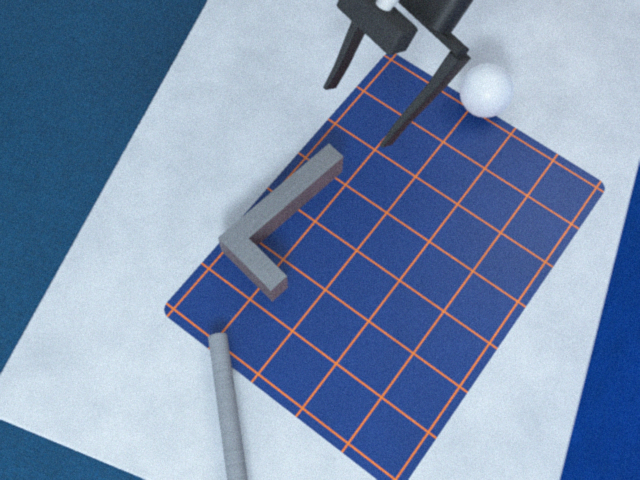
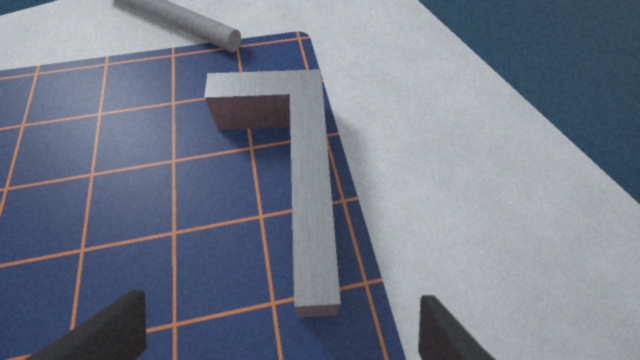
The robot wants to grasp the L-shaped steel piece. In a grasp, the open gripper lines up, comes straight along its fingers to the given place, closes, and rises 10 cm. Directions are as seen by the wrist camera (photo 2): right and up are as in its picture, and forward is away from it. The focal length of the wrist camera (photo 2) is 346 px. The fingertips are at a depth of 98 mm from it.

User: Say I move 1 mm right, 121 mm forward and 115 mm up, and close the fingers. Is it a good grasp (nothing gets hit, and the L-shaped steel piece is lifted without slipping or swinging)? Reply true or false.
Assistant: false
